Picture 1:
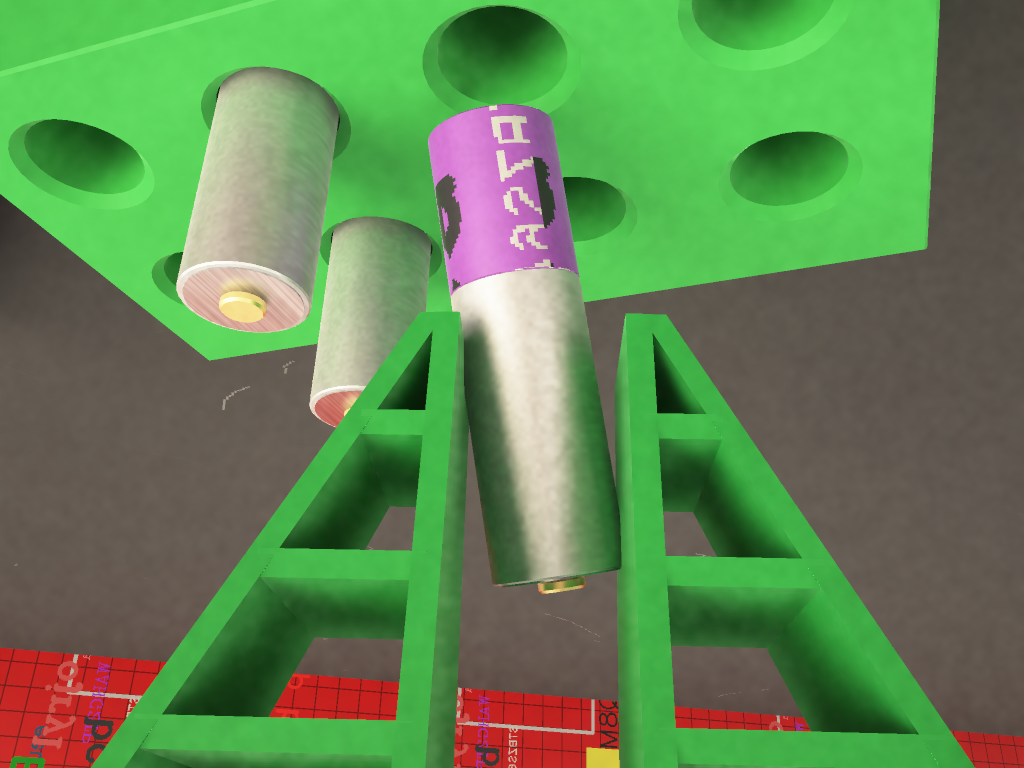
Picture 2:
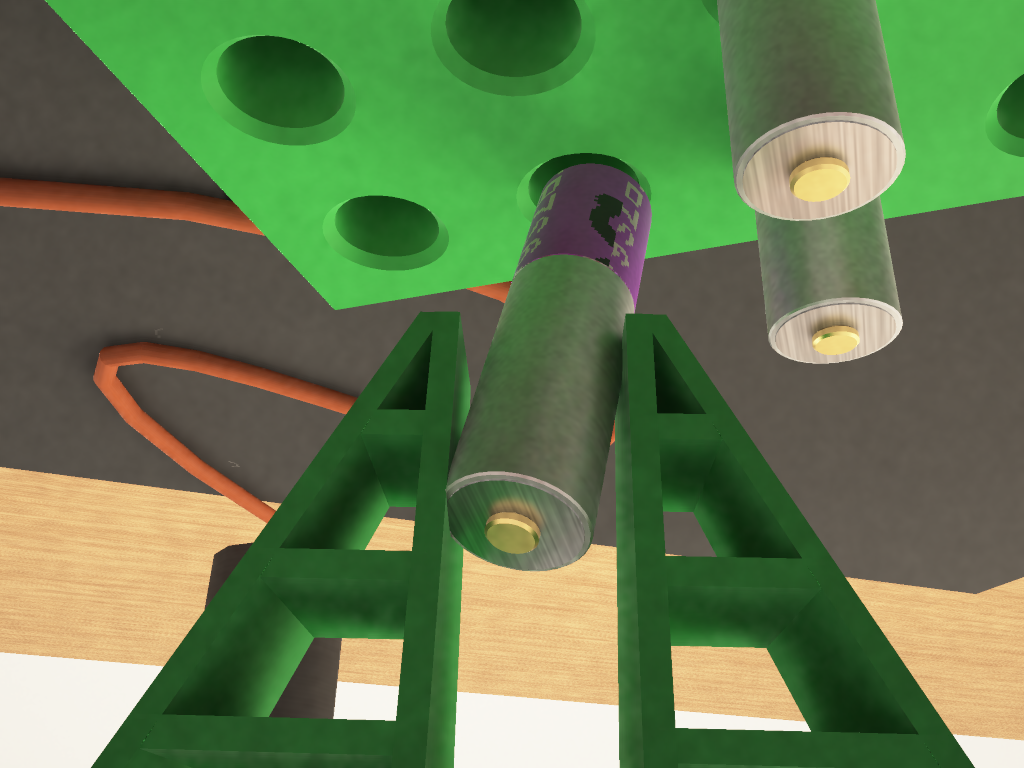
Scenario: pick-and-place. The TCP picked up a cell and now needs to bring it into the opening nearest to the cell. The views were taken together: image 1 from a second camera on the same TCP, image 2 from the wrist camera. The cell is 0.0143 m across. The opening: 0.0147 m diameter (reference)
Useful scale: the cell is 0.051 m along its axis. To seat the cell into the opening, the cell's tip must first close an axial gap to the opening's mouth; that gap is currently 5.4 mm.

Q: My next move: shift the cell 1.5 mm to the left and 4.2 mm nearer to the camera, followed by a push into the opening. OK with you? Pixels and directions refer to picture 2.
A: No. That move goes the wrong way. Swing the cell's tail end 9 degrees to the right and 18 degrees further from the camera, pivoting on its tip. Shift the cell 1.5 mm to the left and 4.2 mm further from the camera. Then guide it straight in.
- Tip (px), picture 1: (490, 131)
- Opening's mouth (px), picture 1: (501, 68)
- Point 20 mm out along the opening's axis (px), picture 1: (495, 212)
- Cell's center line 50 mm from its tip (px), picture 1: (560, 577)
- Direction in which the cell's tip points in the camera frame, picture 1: [-0.15, -0.97, 0.17]
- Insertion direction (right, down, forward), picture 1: [0.03, -0.89, 0.46]
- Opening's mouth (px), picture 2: (583, 198)
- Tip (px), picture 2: (595, 211)
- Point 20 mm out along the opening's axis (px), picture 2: (584, 328)
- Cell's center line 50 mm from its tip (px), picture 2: (513, 527)
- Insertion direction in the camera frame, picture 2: [0.03, -0.89, 0.46]
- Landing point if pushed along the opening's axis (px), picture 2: (594, 177)
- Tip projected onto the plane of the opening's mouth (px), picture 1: (492, 95)

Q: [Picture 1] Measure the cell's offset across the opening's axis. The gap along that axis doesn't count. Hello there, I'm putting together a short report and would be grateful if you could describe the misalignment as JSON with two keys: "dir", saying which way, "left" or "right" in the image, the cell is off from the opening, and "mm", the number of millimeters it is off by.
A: {"dir": "left", "mm": 0.9}

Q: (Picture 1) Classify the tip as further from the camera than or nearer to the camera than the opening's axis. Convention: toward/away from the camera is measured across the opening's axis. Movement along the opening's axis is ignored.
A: Further
